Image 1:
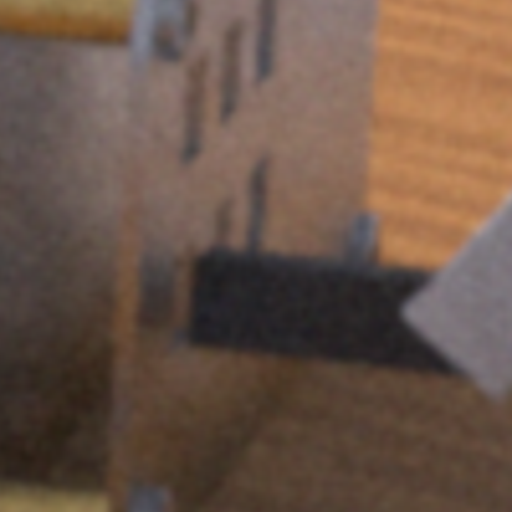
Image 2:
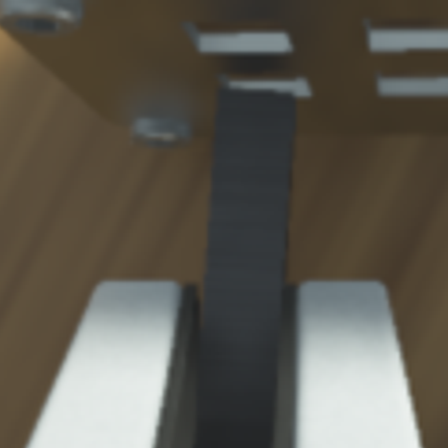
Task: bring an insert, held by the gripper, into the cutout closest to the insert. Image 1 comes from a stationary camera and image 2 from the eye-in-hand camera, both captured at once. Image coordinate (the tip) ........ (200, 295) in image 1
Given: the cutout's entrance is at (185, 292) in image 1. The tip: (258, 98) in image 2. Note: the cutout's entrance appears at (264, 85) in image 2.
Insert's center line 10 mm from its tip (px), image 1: (325, 309)
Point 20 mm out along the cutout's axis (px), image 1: (439, 317)
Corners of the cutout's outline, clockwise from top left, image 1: (198, 230), (193, 329), (172, 355), (177, 254)
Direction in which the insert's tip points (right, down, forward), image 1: [-0.94, -0.10, 0.34]
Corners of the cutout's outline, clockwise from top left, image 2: (214, 73), (301, 72), (311, 95), (230, 96)
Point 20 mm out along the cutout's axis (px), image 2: (260, 294)
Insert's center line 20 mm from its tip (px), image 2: (244, 308)
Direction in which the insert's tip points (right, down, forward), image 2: [0.06, -0.99, 0.10]
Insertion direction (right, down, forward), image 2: [0.01, -0.99, 0.10]
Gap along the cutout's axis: 1.3 mm
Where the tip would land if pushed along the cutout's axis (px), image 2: (258, 85)
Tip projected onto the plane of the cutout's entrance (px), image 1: (183, 294)
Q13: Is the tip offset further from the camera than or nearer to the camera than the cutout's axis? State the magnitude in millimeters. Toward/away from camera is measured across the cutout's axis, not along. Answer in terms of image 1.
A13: Nearer, 0.6 mm
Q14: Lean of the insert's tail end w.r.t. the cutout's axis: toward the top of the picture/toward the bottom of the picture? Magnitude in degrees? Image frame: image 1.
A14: Down, 0.6 degrees
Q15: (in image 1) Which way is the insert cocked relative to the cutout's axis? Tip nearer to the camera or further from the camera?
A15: Further
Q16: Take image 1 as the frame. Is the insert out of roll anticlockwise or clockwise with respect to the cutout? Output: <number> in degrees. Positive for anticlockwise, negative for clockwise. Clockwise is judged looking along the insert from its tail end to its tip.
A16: -5.7
